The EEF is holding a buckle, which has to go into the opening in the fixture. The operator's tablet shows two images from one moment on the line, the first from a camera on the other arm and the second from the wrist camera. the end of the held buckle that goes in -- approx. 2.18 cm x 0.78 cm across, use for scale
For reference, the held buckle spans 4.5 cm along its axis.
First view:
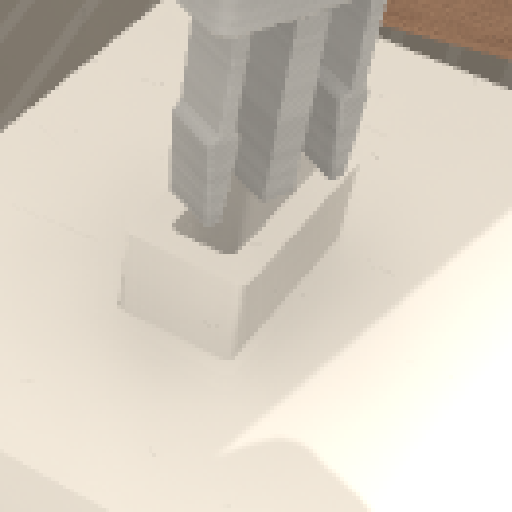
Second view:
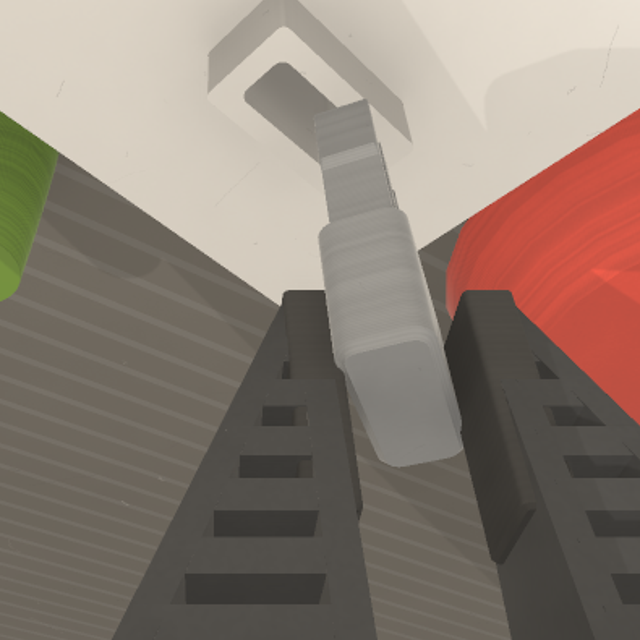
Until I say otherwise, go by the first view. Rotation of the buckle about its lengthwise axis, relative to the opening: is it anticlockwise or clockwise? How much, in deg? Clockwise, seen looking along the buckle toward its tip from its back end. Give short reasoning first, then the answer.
Across its tip, its midline runs from (186, 206) to (325, 155)
Matched to the opening, that would run from (214, 226) to (297, 138)
So it's rolled about 25° clockwise
So: 25 degrees clockwise
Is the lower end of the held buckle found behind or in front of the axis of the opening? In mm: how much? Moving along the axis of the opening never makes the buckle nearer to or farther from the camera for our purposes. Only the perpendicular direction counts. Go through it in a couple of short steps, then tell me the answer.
The first view: tip at (257, 180), opening at (246, 194)
The second view: tip at (356, 158), opening at (312, 123)
Let g be the gap along the axis, d the offset away from the first view's camera, and s the offset to the right in the first view
s ≈ 0.9 mm
In the first view it looks 1.7 mm out along the axis: 0.79 g + 0.61 d = 1.7
In the second view it looks 6.1 mm out along the axis: 0.57 g - 0.43 d - 0.7 s = 6.1
Solving: g = 7.0 mm, d = -6.3 mm
So: 6.3 mm in front
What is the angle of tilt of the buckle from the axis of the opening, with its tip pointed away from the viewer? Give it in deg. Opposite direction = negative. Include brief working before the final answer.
Tip at (257, 180)
20 mm back along its center line: (285, 30)
If it were straight, that would be at (288, 27)
The difference has a component of 3.1 px toward the viewer
At about 5.22 px/mm, that's 3.1 / 5.22 = 0.6 mm
Its back end leans asin(0.6 / 20) = 2° that way, so its tip points away from the viewer
So: +2
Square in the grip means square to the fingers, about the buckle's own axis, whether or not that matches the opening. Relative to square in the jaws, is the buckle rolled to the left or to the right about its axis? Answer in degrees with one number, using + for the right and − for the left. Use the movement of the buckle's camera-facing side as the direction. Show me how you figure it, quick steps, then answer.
Across its tip, its midline runs from (186, 206) to (325, 155)
Square in the fingers, that would run from (173, 186) to (339, 175)
So it's rolled about 22° to the right
So: +22
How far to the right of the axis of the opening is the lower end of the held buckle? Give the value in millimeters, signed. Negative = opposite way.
+0.9
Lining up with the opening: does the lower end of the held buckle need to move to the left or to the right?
Left
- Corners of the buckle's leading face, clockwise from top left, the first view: (167, 186), (305, 137), (345, 174), (205, 227)
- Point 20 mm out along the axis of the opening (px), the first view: (275, 51)
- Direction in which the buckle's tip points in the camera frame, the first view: [-0.04, 0.63, 0.77]
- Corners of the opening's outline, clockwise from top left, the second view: (239, 96), (282, 57), (382, 148), (339, 181)
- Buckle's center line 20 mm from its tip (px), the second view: (375, 253)
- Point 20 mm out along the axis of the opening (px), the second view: (322, 208)
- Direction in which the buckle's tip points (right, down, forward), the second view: [0.00, -0.74, 0.67]
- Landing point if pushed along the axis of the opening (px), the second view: (352, 131)
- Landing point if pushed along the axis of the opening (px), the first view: (247, 227)
